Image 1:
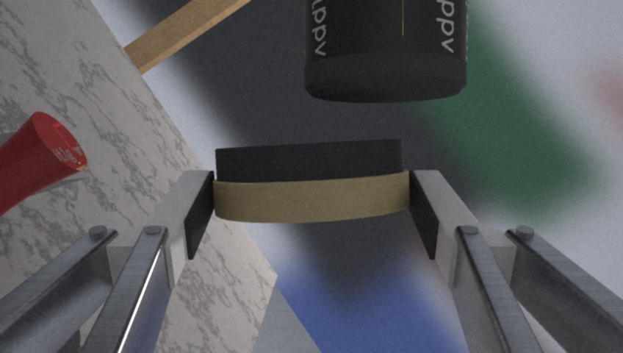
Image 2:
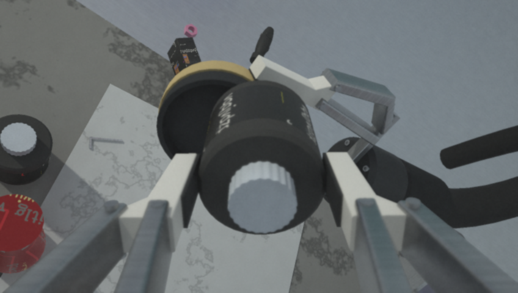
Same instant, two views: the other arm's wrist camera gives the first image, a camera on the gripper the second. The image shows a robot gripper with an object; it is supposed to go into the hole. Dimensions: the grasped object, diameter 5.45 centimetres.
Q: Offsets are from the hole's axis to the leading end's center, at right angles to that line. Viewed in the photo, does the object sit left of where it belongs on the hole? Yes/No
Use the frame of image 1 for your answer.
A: No
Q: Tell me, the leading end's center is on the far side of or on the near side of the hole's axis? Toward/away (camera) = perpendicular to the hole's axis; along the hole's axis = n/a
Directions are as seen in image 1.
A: Near side
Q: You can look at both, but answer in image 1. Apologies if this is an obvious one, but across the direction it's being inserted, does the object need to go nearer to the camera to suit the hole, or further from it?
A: further
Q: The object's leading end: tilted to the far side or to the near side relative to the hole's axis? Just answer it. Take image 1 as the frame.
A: Near side
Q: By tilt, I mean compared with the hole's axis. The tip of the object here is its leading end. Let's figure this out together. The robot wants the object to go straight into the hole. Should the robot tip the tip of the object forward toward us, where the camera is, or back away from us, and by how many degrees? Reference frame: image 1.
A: Back away from us, 2 degrees.
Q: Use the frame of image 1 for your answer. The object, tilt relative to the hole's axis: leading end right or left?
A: Left
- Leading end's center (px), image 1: (383, 94)
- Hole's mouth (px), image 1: (308, 144)
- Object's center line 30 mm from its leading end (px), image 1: (384, 6)
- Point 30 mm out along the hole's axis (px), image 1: (304, 63)
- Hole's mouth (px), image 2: (215, 133)
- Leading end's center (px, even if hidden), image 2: (260, 126)
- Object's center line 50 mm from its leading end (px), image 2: (261, 178)
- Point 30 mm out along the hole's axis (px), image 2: (210, 162)
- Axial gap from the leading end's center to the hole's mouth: 15.6 mm
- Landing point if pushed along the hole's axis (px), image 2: (260, 112)
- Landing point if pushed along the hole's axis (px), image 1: (385, 139)
